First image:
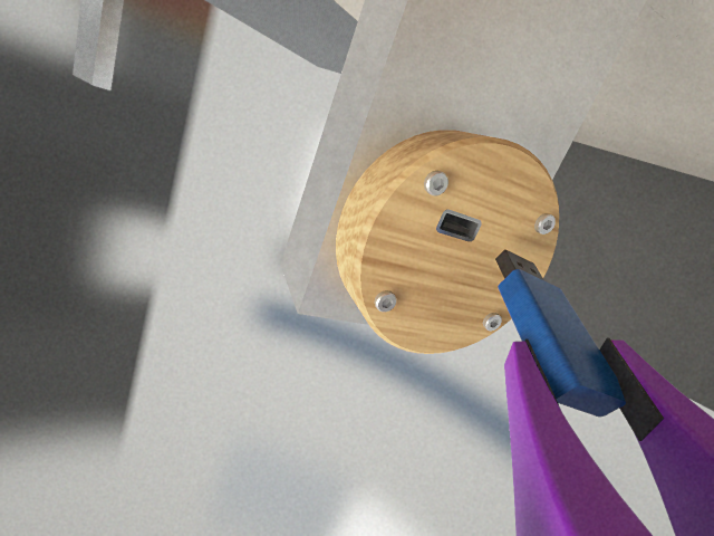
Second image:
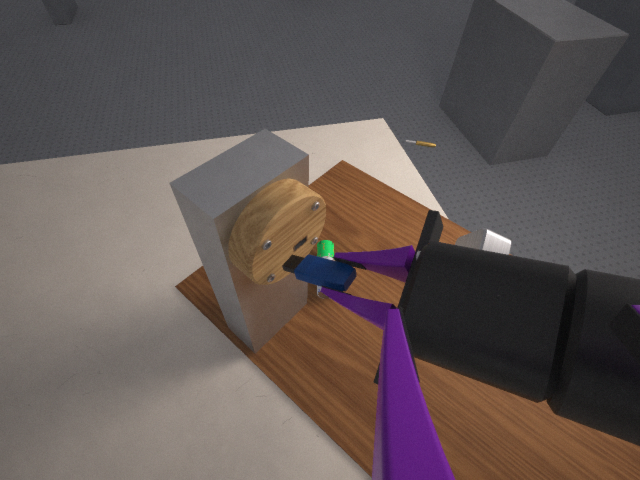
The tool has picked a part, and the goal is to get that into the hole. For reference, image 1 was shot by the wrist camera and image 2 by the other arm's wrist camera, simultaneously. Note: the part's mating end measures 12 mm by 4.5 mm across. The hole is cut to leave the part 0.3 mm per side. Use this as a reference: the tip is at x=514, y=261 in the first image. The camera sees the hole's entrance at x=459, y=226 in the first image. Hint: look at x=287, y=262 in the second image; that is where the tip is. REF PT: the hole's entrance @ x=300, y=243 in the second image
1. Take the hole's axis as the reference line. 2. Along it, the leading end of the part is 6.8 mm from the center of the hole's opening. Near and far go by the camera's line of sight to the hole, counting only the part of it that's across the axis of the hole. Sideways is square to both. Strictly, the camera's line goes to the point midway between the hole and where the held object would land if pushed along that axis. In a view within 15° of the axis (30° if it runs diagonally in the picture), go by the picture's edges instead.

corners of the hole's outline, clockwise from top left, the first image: x=446, y=212, x=478, y=223, x=471, y=238, x=439, y=228
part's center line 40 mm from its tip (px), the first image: x=574, y=371
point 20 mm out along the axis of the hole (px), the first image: x=503, y=251
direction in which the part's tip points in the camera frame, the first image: [-0.01, -0.63, 0.77]
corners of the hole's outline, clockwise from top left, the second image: x=294, y=246, x=306, y=236, x=306, y=240, x=294, y=250
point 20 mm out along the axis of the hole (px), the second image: x=321, y=259
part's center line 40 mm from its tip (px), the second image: x=339, y=276
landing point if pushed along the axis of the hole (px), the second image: x=280, y=256
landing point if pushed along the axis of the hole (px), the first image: x=500, y=252
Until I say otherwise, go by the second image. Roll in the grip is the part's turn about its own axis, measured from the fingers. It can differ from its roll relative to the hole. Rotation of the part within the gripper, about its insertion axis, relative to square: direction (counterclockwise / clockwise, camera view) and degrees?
clockwise, 29°
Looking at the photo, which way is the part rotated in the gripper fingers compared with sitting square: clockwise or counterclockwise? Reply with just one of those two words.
clockwise
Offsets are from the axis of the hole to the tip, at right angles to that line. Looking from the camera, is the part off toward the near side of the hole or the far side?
Near side
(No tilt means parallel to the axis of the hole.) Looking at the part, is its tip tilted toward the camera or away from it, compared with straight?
away
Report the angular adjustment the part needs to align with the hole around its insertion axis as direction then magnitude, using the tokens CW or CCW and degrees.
CCW 4
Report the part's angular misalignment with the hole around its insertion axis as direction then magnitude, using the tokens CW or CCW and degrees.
CW 4
